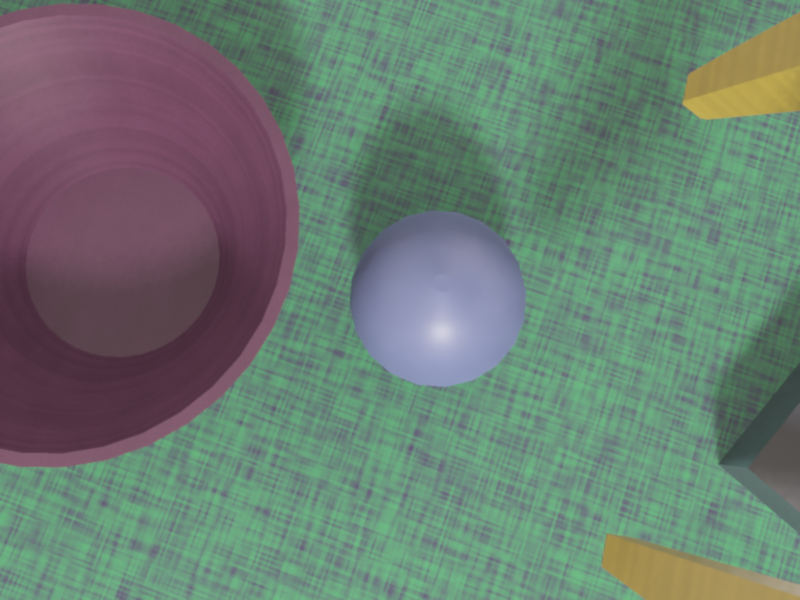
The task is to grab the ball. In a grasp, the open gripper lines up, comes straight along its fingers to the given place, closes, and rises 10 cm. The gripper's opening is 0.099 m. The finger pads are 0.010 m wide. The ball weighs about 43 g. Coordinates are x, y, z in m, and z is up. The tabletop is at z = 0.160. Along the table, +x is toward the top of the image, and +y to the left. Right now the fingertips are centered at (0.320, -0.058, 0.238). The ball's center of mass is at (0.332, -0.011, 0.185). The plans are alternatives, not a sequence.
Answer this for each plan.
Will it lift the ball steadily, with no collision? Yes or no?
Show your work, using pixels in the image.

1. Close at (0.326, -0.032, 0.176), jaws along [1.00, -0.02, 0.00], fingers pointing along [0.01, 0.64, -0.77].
Open fingertips: (505, 491) and (504, 169)
Their height above the table: 0.016 m
Way in: clear.
The fingers overlap it by 0.013 m from their tips.
They meet a corner or a slope.
That's too steep for friction to hold.
Answer: No

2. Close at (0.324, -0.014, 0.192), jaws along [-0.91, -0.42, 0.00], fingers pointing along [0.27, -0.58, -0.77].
Open fingertips: (376, 173) and (526, 486)
Their height above the table: 0.032 m
Way in: a finger hits the bowl at (294, 168).
Answer: No
